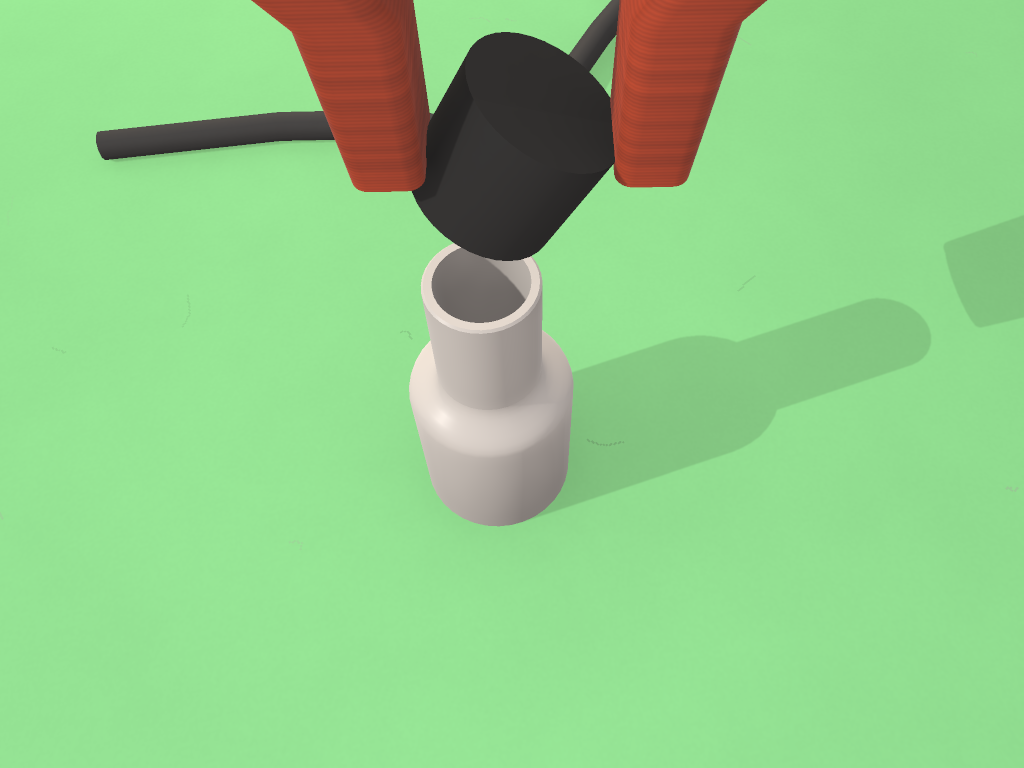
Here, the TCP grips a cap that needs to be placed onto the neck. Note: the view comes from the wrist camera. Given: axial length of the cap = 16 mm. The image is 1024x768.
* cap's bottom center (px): (481, 195)
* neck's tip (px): (481, 281)
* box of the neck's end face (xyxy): [420, 235, 542, 332]
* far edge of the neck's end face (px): (477, 235)
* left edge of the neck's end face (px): (420, 287)
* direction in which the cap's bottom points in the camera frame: [-0.46, 0.45, 0.76]
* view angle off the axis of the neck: 38 deg
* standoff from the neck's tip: 11 mm
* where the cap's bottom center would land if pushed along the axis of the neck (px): (486, 252)
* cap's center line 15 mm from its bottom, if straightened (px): (473, 94)
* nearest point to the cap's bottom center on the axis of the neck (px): (476, 226)

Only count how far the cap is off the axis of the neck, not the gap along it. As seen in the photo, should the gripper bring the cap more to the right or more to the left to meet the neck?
It should bring it more to the left.

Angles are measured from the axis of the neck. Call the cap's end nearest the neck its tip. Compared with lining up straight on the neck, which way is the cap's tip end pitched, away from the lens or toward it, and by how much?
Away from the lens, 3°

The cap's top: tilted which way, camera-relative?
Toward the camera.

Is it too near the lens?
No

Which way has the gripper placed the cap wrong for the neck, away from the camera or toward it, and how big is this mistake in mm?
Away from the camera, 5 mm.
